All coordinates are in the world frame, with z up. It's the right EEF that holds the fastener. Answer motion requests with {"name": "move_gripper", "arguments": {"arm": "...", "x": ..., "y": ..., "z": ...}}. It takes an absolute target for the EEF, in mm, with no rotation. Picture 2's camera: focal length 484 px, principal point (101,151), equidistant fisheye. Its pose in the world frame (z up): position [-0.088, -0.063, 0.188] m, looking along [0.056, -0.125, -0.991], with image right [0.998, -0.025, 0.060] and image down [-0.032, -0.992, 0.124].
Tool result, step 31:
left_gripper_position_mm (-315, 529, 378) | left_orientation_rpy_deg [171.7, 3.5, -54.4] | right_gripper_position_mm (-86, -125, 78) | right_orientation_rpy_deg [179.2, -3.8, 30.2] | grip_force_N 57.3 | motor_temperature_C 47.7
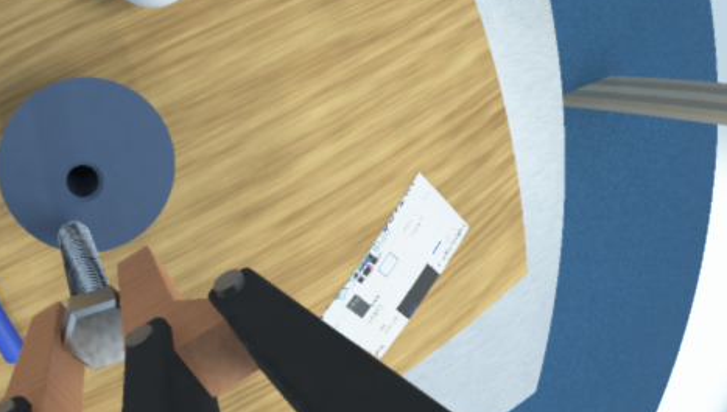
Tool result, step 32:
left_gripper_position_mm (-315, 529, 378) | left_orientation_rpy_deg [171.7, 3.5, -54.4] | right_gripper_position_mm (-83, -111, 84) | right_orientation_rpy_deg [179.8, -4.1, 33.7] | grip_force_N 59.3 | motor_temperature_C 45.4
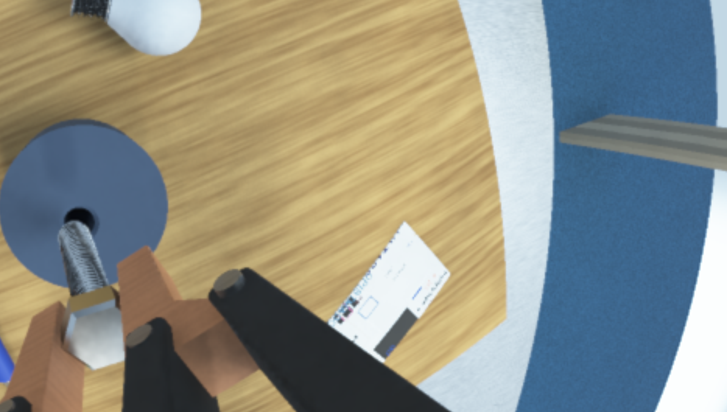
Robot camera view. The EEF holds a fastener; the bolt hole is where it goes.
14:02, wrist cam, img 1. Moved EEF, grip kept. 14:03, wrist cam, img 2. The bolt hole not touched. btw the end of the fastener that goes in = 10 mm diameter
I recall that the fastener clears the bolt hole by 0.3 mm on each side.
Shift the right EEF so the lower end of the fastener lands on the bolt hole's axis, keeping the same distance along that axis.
{"name": "move_gripper", "arguments": {"arm": "right", "x": -81, "y": -111, "z": 84}}
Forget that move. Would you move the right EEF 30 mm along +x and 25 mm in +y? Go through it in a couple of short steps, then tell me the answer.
Now at (-83, -111, 84)
Move by (30, 25, 0)
x: -83 + 30 = -53
y: -111 + 25 = -86
z: 84 + 0 = 84
So: {"name": "move_gripper", "arguments": {"arm": "right", "x": -53, "y": -86, "z": 84}}
